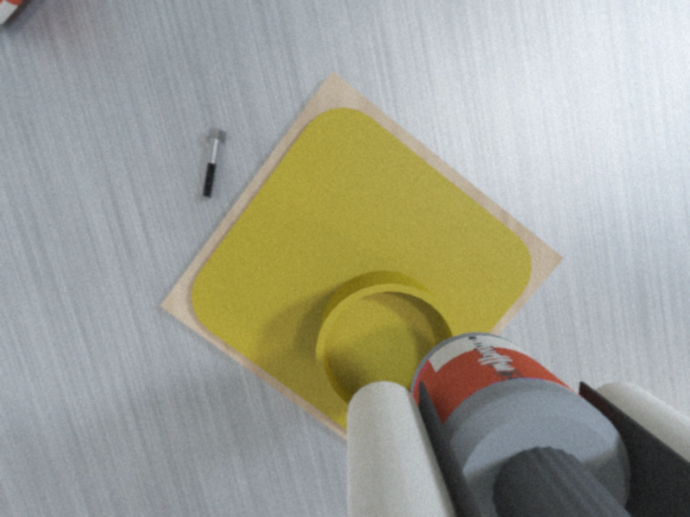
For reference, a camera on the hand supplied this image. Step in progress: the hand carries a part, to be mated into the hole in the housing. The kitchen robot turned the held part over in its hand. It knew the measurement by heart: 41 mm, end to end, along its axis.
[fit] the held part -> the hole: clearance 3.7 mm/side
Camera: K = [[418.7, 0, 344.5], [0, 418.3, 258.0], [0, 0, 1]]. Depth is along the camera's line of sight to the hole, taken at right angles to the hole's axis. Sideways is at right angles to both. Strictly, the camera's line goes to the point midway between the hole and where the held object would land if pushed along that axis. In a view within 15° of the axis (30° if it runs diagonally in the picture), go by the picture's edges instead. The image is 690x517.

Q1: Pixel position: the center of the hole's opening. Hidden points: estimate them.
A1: x=389, y=356
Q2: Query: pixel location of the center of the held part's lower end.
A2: x=471, y=390
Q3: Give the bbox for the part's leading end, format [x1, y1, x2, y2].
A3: [419, 339, 524, 439]
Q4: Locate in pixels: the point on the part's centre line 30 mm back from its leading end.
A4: x=545, y=497
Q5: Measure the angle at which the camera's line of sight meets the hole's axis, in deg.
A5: 22°
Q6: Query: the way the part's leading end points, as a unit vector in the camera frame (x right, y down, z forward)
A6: [0.01, -0.11, 0.99]
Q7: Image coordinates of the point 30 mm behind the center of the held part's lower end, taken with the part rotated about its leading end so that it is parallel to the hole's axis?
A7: x=547, y=503
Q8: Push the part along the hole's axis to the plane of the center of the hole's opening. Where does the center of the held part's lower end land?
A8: x=447, y=353
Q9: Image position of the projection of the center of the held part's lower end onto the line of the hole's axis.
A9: x=400, y=393
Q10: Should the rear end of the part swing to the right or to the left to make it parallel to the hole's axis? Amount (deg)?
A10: 0°
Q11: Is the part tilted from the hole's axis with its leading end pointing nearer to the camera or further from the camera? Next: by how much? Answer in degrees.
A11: further, 1°
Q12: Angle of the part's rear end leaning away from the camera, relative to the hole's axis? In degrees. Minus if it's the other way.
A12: -1
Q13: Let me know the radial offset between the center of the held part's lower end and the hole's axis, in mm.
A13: 14 mm
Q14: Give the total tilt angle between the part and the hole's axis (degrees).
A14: 1°
